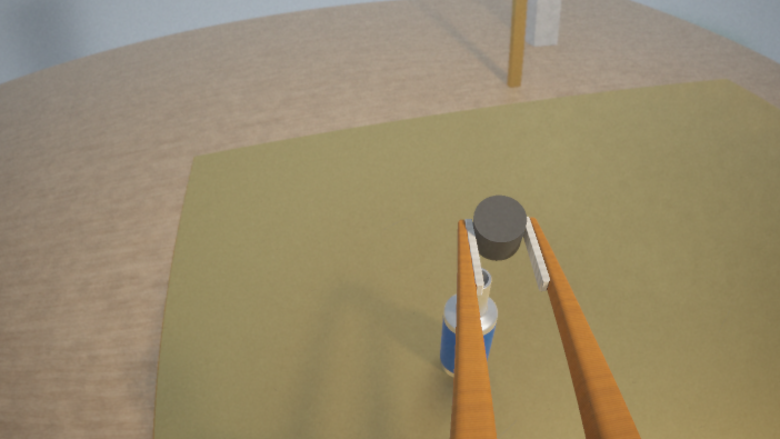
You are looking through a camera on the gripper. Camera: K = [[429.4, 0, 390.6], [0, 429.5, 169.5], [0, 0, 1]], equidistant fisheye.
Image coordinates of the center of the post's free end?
(475, 277)

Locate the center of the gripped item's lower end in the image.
(496, 238)

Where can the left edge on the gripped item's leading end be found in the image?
(471, 235)

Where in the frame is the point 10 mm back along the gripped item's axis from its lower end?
(499, 224)

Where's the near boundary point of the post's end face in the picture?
(473, 289)

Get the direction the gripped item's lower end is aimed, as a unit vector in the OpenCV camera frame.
[0.12, 0.59, 0.80]

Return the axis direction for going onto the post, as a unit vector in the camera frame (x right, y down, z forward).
[0.04, 0.84, 0.55]

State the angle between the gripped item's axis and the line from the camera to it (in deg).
27°

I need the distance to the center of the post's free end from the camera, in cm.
17.2 cm

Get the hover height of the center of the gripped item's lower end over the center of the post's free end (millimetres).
25 mm

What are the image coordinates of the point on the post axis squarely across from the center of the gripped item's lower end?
(481, 231)

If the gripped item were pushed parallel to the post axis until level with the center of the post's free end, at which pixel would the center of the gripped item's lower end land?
(488, 284)

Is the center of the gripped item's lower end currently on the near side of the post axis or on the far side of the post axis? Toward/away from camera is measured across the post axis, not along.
near side

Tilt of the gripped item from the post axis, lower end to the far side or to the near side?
far side

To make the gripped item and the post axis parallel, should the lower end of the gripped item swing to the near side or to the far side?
near side
